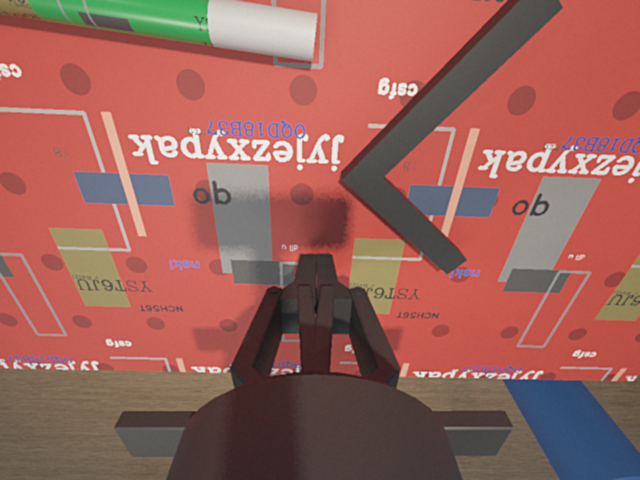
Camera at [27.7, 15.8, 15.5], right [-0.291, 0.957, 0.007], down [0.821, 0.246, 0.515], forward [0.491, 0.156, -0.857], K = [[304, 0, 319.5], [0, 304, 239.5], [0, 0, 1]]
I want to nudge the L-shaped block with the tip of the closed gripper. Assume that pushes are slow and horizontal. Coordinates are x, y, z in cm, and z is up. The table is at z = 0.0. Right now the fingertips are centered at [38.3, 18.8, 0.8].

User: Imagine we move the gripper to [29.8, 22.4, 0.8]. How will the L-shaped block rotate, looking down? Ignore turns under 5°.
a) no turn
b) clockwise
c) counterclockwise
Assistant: a

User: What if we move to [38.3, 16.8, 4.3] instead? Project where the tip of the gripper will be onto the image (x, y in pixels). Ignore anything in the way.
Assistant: [277, 303]
